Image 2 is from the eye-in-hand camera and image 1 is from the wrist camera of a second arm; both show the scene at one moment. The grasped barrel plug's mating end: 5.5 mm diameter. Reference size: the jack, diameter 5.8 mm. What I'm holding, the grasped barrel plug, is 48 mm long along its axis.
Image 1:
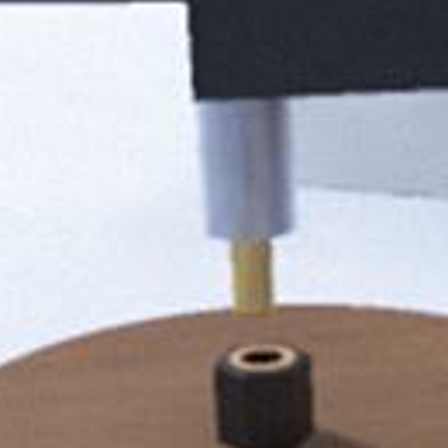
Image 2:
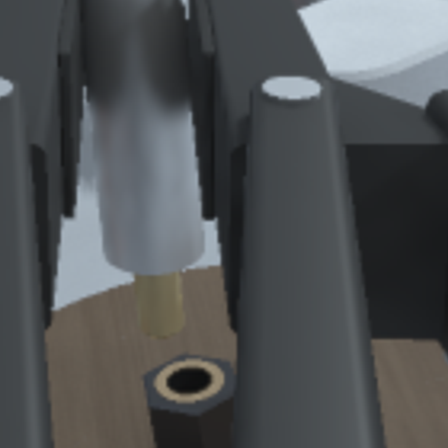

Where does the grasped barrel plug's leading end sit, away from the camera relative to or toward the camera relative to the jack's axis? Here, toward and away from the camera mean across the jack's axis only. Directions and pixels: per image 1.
toward
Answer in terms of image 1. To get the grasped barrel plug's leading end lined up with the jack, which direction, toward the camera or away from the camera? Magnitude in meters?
away, 0.0023 m
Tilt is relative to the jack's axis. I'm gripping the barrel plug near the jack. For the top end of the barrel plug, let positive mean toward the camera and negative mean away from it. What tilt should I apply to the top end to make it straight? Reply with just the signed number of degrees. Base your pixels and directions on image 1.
4
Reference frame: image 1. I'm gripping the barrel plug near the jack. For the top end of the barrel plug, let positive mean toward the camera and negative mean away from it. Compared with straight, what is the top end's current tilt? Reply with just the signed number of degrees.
-4
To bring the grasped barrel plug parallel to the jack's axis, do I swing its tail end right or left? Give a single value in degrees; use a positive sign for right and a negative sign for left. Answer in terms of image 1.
0
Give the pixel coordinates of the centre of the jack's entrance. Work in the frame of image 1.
(262, 357)
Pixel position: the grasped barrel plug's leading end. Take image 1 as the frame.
(254, 313)
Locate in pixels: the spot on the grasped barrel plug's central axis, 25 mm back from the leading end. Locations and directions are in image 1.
(244, 120)
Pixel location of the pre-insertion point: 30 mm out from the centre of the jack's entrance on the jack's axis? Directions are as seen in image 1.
(250, 132)
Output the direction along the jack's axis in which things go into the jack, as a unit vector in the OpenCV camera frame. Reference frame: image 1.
[0.01, 0.95, 0.31]
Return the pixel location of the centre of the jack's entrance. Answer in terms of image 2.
(189, 380)
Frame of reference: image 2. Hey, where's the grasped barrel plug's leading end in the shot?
(161, 330)
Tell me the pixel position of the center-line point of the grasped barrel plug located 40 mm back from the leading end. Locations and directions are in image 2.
(132, 18)
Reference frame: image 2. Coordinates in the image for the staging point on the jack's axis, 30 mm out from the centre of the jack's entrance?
(151, 156)
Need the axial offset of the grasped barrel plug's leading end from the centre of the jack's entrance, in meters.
0.0069 m
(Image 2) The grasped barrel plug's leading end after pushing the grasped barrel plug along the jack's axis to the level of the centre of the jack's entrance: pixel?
(170, 379)
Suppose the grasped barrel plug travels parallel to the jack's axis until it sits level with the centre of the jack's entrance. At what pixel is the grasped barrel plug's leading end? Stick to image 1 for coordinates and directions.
(257, 364)
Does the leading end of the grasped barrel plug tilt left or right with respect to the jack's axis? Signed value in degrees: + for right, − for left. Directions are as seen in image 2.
-4
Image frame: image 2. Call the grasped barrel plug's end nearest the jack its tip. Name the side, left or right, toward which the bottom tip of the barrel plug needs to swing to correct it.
right
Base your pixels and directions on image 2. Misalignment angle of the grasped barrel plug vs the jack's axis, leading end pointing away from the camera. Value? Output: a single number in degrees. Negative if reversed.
0
